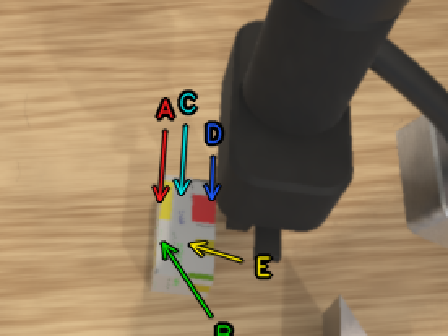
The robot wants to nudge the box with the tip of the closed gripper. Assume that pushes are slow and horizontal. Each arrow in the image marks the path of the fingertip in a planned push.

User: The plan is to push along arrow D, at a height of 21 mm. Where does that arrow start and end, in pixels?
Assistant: From (213, 157) to (211, 198)

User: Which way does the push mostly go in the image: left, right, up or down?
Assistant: down

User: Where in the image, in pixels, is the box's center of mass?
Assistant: (183, 235)

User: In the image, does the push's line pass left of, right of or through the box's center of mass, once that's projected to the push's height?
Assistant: Right of it

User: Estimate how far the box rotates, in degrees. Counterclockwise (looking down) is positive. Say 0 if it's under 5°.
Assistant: -7
